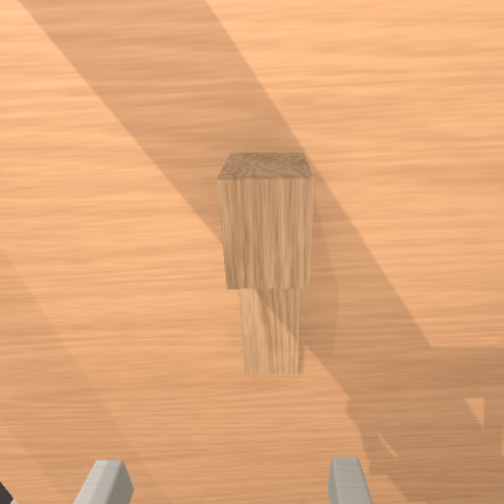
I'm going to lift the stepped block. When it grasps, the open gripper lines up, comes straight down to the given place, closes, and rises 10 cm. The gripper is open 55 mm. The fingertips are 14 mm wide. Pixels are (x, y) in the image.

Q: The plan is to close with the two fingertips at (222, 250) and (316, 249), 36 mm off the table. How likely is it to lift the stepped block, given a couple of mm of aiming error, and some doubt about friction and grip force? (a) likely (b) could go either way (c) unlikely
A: a
